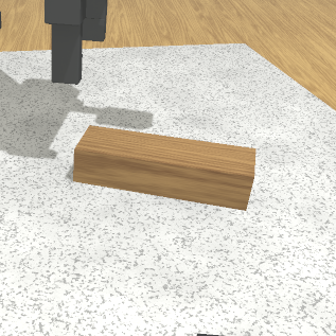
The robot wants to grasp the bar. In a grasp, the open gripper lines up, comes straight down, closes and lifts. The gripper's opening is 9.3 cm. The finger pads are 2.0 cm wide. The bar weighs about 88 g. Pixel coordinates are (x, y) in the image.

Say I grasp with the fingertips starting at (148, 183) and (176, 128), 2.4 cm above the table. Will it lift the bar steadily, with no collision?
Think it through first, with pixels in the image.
Way in: clear.
The fingers overlap it by 0.3 cm from their tips.
Width at the pads: 4.4 cm
Once gripped, the pads press on it head-on.
Weight: about 88 g
Center of mass: (162, 165), 0.0 cm horizontally from the middle of where it's gripped
The pads can hold that.
Answer: Yes.
